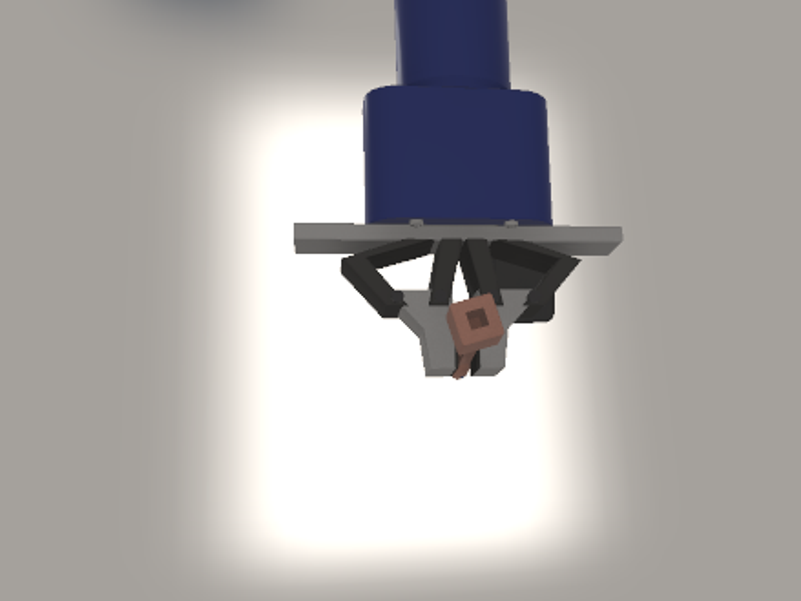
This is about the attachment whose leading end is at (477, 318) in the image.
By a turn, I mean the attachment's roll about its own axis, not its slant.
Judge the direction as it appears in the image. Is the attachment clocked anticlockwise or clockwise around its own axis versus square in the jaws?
anticlockwise
